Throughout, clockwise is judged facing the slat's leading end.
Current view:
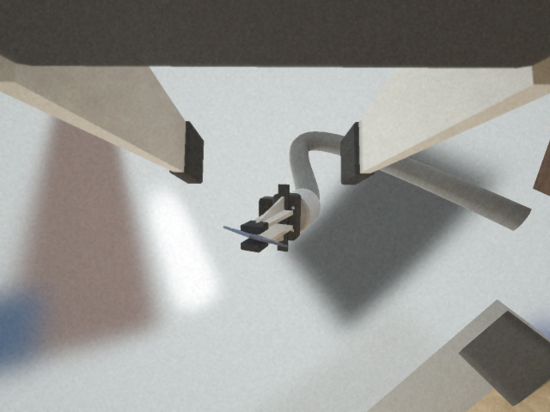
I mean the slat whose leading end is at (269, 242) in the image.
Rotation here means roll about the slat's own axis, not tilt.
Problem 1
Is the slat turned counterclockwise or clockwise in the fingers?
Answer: Clockwise
